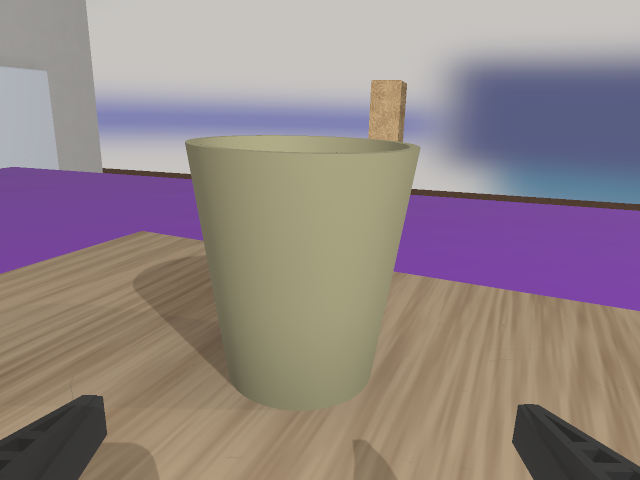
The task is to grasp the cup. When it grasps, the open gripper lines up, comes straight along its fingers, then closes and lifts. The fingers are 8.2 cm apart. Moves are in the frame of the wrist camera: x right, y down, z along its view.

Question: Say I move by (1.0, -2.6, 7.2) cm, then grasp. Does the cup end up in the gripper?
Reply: No.

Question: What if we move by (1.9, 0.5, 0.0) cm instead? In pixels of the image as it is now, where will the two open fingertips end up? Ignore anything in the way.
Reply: (199, 438) and (606, 446)

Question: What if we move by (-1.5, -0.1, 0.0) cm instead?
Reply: (32, 409) and (441, 417)

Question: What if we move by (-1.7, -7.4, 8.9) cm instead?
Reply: (167, 140) and (377, 145)

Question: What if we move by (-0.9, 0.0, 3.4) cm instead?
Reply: (129, 368) and (429, 374)

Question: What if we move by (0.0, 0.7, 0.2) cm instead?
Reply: (110, 443) and (509, 451)

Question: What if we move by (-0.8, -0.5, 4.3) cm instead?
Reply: (146, 344) and (427, 350)

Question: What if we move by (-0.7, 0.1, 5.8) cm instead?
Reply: (165, 351) and (417, 357)
